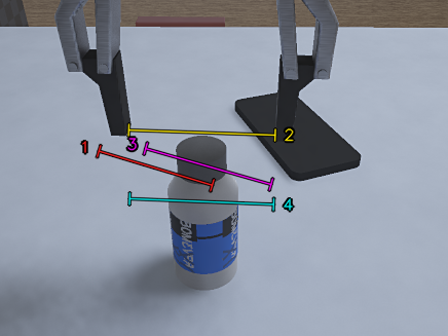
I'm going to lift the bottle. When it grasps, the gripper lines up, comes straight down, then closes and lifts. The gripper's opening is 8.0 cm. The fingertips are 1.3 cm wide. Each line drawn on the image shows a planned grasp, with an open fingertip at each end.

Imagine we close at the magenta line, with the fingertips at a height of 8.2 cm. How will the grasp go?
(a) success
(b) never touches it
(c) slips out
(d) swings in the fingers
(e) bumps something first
a
